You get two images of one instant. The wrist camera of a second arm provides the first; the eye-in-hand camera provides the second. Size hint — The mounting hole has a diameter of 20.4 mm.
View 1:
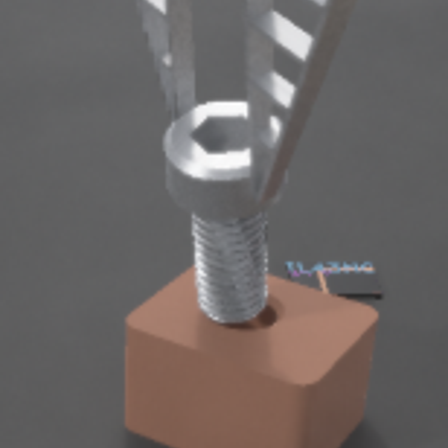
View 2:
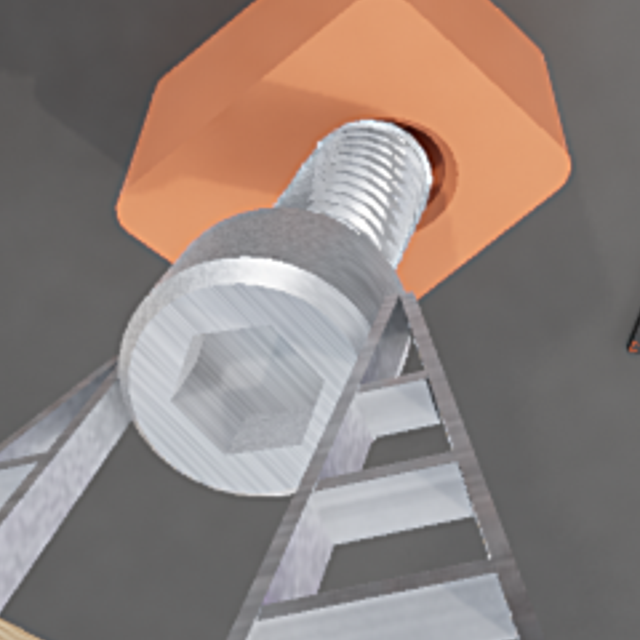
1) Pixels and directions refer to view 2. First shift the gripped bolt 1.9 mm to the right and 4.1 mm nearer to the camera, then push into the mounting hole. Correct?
No. That move goes the wrong way. Swing the gripped bolt's tail end 13.2 deg to the right and 10.1 deg further from the camera, pivoting on its tip. Move the gripped bolt 1.9 mm to the right and 4.1 mm further from the camera. Then slide it straight in.
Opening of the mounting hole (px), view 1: [243, 308]
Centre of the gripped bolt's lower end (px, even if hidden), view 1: [232, 300]
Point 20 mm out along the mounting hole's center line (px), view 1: [247, 246]
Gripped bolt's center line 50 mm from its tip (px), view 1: [226, 161]
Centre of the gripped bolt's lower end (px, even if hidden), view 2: [372, 174]
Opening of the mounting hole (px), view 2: [384, 180]
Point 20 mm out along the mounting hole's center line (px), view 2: [384, 256]
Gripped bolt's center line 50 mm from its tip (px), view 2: [272, 347]
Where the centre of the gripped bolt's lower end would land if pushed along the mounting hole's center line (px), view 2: [372, 160]
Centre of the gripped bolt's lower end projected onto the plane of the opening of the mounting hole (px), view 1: [231, 313]
